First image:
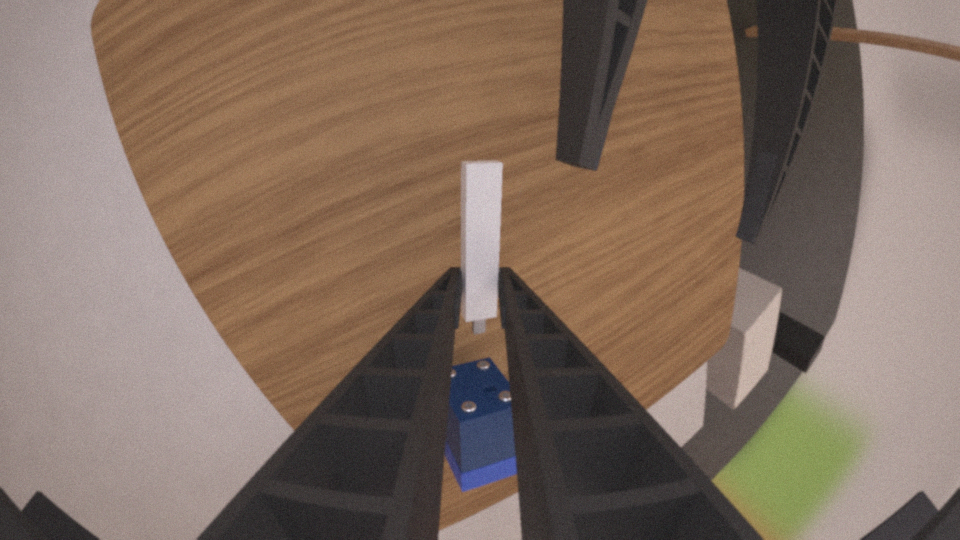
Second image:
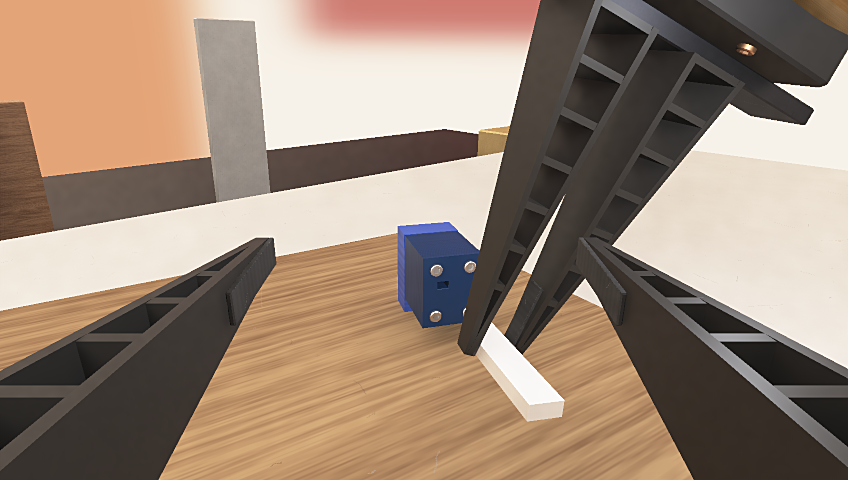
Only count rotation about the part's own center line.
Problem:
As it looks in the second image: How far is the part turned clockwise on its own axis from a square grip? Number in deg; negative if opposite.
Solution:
-19

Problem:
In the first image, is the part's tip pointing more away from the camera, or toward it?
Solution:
Away

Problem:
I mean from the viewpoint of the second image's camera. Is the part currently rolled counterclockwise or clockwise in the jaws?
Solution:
Counterclockwise
